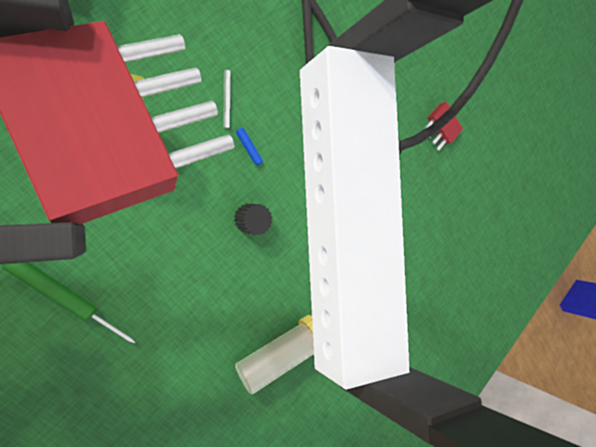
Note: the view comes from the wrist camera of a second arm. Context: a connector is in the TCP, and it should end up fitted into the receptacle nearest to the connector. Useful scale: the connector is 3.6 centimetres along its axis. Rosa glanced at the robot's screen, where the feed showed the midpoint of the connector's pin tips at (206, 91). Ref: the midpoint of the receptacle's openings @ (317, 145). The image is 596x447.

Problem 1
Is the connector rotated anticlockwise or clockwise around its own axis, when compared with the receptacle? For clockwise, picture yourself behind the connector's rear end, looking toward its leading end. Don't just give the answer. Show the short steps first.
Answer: Across its leading end, its midline runs from (179, 36) to (233, 147)
Matched to the receptacle, that would run from (181, 28) to (229, 151)
So it's rolled about 13° anticlockwise
Answer: Anticlockwise
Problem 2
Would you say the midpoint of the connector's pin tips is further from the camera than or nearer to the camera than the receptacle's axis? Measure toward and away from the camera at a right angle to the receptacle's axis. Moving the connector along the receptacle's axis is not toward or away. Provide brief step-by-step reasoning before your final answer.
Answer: Leading end at (206, 91), receptacle at (317, 145)
Gap along the axis ≈ 28.1 mm
Pushed straight in, it lands at (322, 102)
Its miss has a component of 1.7 px nearer to the camera
Scale that way ≈ 1.92 px/mm
Offset = 1.7 / 1.92 = 0.9 mm
Answer: Nearer
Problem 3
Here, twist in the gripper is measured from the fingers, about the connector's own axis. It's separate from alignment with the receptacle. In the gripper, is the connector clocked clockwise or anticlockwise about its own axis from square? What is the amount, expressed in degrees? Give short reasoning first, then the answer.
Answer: Across its leading end, its midline runs from (179, 36) to (233, 147)
Square in the fingers, that would run from (181, 28) to (229, 151)
So it's rolled about 13° anticlockwise
Answer: Anticlockwise, 13°
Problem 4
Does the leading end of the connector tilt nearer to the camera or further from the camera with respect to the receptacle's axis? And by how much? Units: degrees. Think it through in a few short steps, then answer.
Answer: If it were straight, the connector would be seen about 78° from end-on
It's seen about 71° from end-on
Its rear end leans 78 - 71 = 7° nearer to the camera, so its leading end points further from the camera
Answer: Further, 7°
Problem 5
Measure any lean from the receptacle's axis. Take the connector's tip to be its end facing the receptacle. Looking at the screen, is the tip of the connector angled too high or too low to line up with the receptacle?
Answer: Too high
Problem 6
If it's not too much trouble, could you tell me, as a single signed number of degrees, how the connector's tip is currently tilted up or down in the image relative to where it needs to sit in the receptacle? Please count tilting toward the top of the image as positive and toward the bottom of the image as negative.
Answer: +19°
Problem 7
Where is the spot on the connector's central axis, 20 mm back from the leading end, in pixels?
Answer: (109, 117)
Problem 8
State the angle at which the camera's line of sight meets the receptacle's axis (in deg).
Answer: 62°
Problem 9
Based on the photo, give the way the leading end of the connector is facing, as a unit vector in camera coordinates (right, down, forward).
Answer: [0.82, -0.38, 0.42]
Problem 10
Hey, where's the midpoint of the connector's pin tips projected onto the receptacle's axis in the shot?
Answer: (204, 141)
